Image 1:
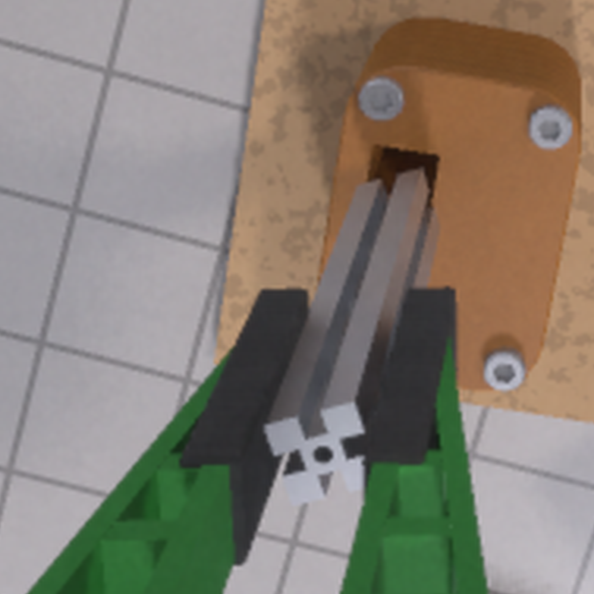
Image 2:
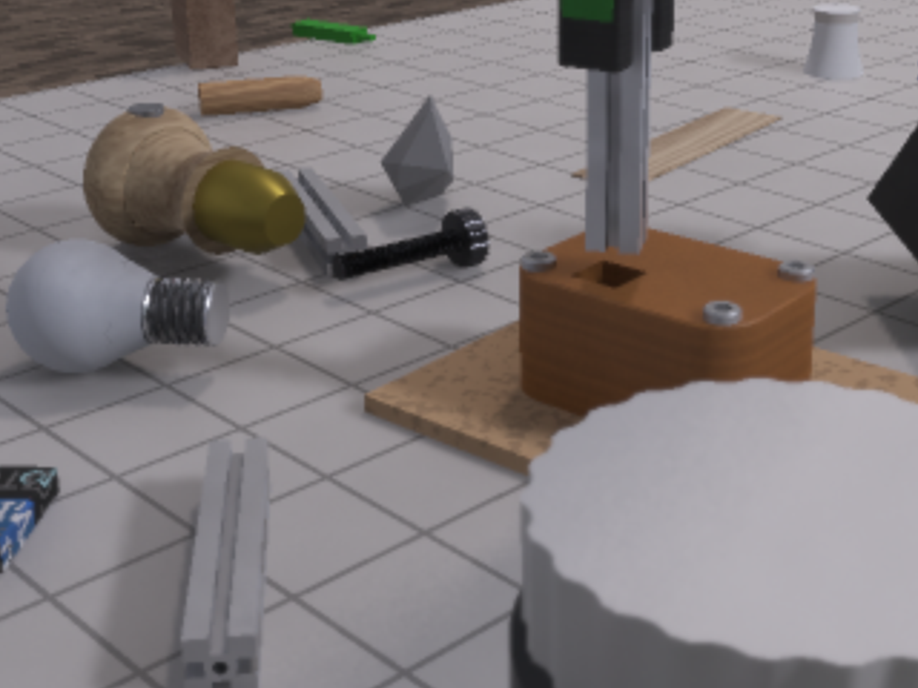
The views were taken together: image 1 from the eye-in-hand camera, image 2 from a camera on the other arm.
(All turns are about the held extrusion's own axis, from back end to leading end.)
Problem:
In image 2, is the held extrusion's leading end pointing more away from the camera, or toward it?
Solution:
away

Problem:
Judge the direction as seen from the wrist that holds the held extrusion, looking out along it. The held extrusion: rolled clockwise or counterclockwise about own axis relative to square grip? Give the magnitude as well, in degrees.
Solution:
counterclockwise, 15°
